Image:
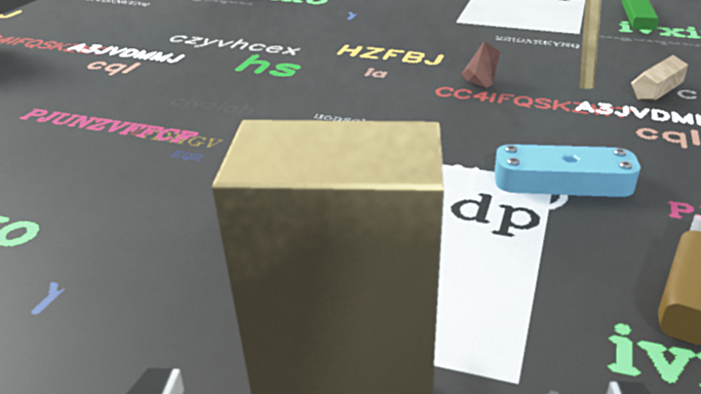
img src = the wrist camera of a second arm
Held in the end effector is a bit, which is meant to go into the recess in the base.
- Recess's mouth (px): (570, 158)
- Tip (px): (587, 88)
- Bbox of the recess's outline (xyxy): [563, 155, 578, 161]
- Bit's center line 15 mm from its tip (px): (590, 42)
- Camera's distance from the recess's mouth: 25.5 cm
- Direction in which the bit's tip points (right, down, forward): [0.04, 0.93, 0.36]
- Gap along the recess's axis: 30.0 mm
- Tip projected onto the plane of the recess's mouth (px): (572, 164)
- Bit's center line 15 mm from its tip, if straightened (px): (595, 45)
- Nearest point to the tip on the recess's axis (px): (584, 82)
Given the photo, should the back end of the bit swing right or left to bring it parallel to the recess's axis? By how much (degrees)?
6.5° right
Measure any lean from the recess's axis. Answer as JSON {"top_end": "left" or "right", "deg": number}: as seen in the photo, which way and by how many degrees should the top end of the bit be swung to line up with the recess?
{"top_end": "right", "deg": 6.5}
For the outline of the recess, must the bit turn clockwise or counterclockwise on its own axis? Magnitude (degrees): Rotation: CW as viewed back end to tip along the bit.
Unclear from this view: somewhere between 17.0° clockwise and 14.0° counterclockwise. I'd look again from closer, or from another side.
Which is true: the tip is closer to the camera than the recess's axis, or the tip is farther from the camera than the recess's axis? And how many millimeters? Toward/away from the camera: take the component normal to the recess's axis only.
4.6 mm closer
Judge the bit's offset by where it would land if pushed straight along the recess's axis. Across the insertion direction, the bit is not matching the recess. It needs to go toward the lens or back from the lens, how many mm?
Back from the lens, 4.6 mm.
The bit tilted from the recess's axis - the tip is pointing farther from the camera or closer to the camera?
Closer
